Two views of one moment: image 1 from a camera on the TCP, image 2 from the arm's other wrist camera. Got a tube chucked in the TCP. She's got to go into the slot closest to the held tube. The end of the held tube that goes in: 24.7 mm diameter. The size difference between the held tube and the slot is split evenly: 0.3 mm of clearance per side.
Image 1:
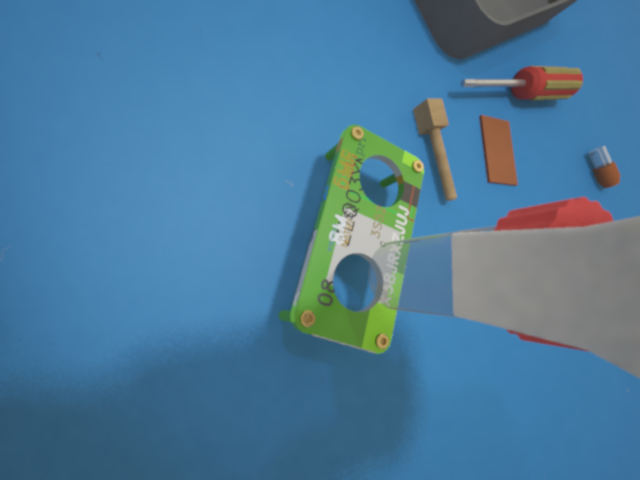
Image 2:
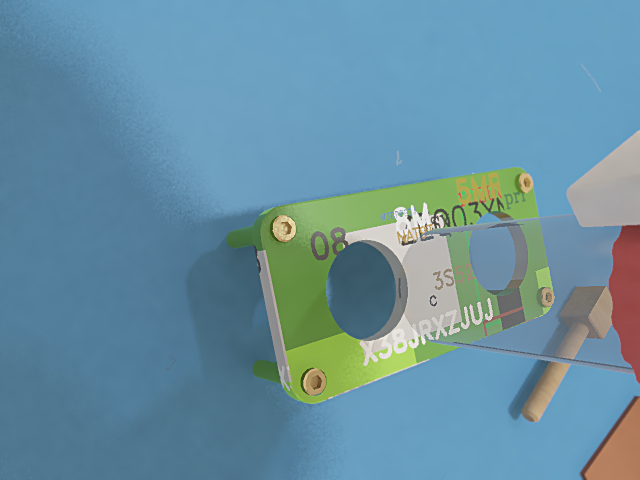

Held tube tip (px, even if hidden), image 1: [395, 275]
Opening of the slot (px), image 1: [359, 282]
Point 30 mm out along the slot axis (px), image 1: [404, 278]
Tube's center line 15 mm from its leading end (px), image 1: [424, 274]
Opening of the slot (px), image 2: [368, 289]
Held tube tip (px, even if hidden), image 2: [441, 285]
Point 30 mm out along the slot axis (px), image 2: [455, 288]
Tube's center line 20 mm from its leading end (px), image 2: [514, 287]
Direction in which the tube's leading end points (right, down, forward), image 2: [-0.48, 0.05, 0.87]
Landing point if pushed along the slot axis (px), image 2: [372, 287]
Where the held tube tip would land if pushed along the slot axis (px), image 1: [358, 278]

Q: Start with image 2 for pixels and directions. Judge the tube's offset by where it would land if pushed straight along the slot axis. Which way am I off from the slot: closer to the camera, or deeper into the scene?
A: Deeper into the scene.

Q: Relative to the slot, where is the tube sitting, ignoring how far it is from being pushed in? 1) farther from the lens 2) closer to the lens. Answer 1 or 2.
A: 1

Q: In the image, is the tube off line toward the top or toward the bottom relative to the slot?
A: Toward the top

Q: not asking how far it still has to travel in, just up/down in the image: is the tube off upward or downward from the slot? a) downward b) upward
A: b

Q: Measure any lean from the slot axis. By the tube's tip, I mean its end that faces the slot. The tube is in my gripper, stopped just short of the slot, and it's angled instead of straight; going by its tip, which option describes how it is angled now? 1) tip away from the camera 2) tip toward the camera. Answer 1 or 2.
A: 1

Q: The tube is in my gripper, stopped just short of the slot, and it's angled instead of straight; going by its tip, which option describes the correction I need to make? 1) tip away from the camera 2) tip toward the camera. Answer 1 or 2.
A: 2

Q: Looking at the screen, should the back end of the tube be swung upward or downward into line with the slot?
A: upward

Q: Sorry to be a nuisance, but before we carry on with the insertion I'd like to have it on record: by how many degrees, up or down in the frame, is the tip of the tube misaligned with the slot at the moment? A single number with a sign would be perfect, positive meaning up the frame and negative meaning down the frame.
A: +2°
